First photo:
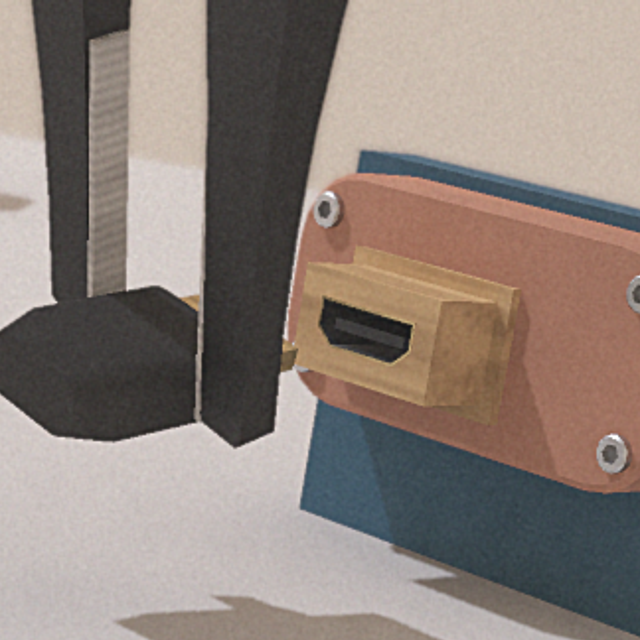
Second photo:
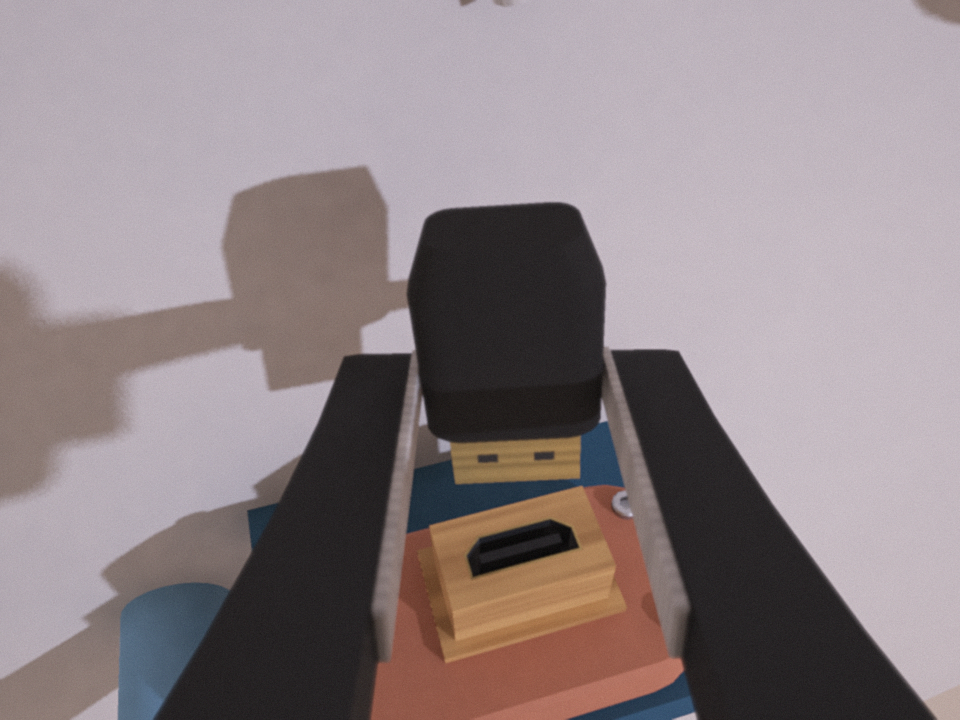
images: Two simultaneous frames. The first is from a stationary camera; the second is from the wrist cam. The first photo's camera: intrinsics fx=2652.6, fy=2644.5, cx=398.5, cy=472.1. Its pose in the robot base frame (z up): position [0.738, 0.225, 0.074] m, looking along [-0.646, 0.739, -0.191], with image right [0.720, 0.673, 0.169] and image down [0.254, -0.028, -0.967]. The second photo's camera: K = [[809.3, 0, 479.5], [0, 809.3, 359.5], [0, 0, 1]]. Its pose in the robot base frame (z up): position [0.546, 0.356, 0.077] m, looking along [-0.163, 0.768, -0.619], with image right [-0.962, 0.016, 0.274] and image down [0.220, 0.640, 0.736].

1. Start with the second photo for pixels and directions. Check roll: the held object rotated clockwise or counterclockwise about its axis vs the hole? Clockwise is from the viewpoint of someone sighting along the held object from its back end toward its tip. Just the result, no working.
Clockwise
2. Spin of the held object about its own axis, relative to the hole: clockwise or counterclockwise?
Clockwise
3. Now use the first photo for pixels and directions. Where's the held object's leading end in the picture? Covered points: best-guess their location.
(254, 336)
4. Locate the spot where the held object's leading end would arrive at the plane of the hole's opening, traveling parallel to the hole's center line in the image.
(368, 337)
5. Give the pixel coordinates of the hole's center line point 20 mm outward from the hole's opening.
(243, 330)
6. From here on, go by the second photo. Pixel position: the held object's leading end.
(516, 467)
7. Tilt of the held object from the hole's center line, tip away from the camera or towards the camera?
Towards
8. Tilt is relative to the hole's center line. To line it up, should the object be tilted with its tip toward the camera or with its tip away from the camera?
Tilt it 9° with its tip away from the camera.
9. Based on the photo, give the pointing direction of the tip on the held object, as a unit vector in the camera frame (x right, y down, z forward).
[0.07, 0.75, 0.66]
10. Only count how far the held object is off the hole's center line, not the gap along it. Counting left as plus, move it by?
-1 mm
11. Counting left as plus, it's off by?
1 mm
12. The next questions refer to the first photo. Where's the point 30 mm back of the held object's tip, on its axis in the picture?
(46, 380)
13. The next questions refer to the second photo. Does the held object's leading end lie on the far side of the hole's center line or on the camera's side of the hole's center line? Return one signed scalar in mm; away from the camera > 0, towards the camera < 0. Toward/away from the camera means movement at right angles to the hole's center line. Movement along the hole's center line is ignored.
0
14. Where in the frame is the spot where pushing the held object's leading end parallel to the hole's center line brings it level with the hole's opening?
(514, 544)
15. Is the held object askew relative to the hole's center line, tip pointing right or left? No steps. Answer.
Right
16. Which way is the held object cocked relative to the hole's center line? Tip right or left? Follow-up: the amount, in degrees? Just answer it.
Right, 4°
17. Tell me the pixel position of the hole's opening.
(520, 545)
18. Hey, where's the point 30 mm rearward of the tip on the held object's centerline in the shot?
(503, 247)
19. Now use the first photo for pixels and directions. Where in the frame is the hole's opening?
(364, 332)
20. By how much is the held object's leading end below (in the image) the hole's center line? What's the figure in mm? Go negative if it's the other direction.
1
